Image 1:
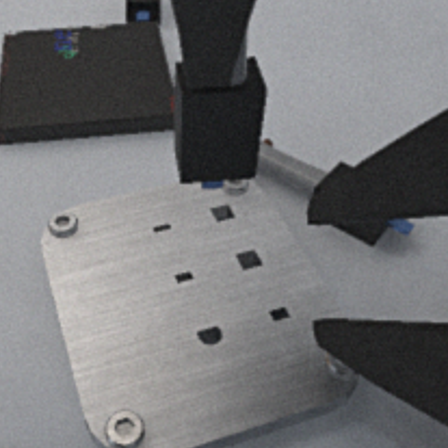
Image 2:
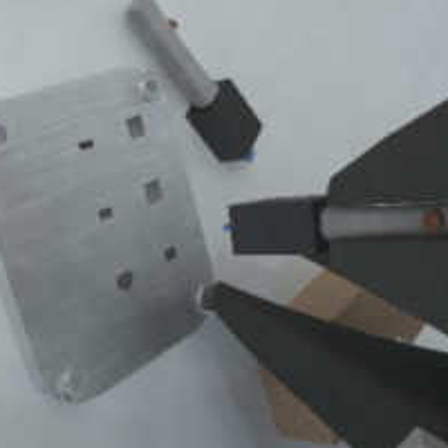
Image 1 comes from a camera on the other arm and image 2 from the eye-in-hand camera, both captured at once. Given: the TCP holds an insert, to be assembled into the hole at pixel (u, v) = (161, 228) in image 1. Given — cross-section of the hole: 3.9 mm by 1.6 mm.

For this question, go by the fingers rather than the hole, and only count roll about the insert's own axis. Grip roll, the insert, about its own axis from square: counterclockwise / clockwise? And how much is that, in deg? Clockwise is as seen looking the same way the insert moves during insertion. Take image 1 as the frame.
Can't tell exactly from this view: probably between 9° clockwise and 21° counterclockwise. A closer look or another angle would help.
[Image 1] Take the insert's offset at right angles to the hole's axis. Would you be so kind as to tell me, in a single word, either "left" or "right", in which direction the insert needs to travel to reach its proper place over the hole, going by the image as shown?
left
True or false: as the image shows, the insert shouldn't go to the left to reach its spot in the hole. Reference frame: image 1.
False
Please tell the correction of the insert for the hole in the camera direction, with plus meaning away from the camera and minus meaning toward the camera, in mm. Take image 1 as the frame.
+15.7 mm
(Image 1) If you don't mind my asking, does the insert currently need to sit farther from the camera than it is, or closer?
farther
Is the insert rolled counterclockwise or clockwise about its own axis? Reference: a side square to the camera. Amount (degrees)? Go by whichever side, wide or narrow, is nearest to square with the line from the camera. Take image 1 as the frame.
Unclear from this view: probably between 3° counterclockwise and 44° counterclockwise. I'd look again from closer, or from another side.
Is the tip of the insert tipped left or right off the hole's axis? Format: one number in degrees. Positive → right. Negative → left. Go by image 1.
0
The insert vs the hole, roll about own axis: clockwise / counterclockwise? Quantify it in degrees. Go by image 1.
Hard to tell from this view: probably between 17° clockwise and 13° counterclockwise. A closer look or another angle would help.
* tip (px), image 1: (212, 186)
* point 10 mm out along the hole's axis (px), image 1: (161, 193)
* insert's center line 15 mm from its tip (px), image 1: (217, 107)
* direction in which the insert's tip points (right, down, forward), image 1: [0.02, 0.69, 0.72]
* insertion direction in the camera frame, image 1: [0.02, 0.69, 0.72]
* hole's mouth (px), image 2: (86, 144)
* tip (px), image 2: (229, 226)
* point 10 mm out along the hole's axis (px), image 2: (122, 138)
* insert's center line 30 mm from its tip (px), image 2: (392, 219)
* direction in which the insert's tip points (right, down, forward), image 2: [-0.70, 0.09, 0.71]
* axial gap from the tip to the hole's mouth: 26.7 mm
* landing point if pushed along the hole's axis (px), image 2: (121, 229)
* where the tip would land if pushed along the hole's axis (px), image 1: (204, 290)
